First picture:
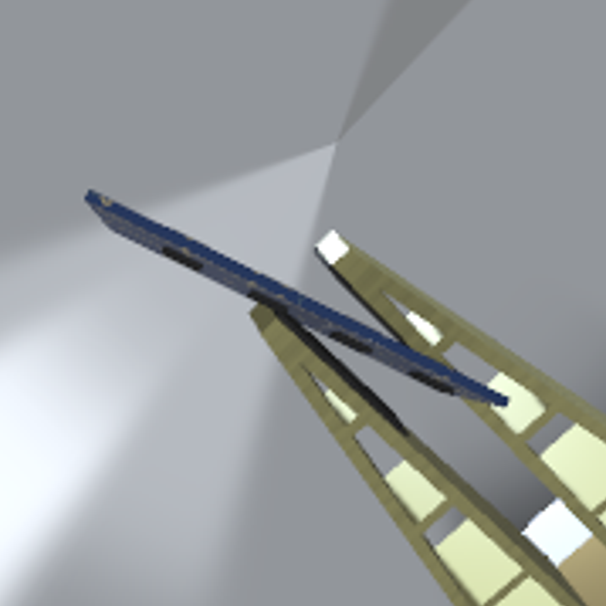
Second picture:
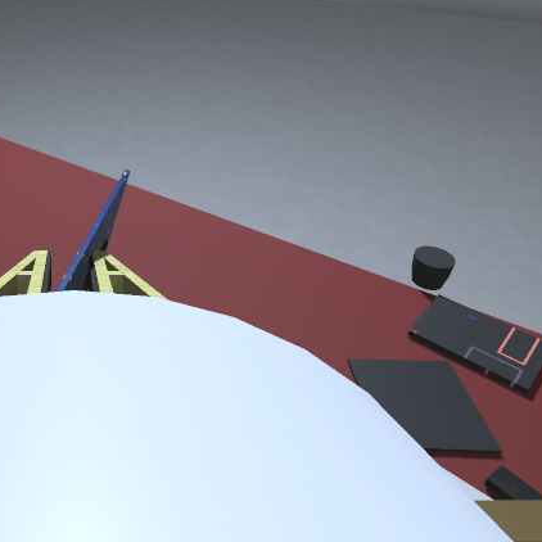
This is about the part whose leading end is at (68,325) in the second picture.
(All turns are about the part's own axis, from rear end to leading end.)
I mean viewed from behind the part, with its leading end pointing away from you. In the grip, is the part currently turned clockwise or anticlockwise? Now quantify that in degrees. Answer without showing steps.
20° clockwise
